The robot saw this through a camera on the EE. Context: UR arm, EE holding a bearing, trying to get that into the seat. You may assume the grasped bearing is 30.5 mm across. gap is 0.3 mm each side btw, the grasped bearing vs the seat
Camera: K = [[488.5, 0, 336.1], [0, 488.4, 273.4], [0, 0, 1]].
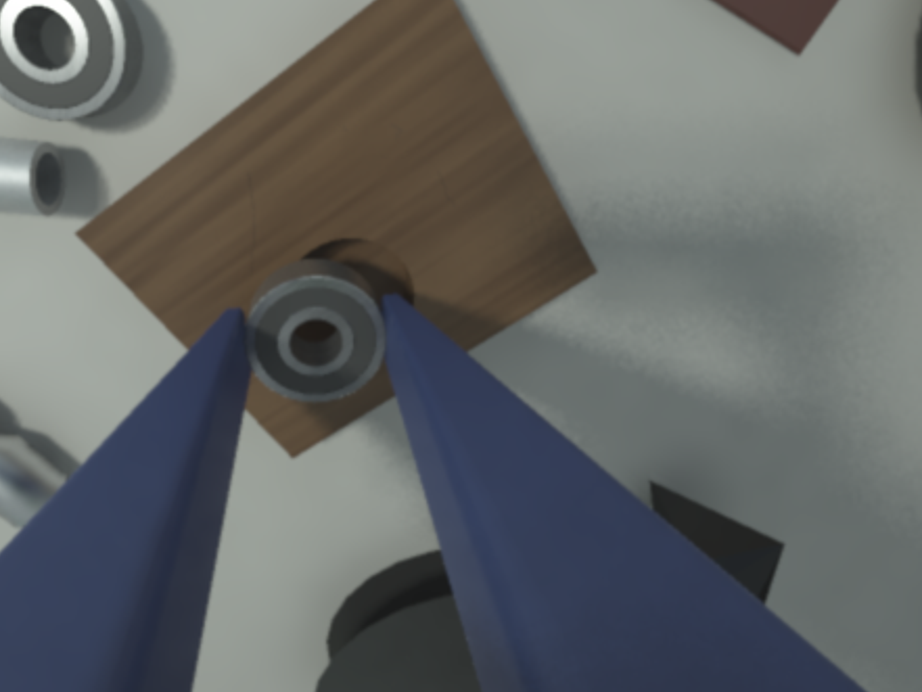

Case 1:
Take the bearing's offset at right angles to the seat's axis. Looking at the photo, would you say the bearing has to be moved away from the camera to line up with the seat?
No

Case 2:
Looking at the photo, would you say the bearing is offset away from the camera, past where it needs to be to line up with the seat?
Yes

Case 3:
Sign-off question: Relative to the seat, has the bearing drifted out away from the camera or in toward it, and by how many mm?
Out away from the camera, 3 mm

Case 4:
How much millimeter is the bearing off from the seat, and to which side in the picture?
9 mm to the left

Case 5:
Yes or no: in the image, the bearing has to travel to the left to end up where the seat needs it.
No
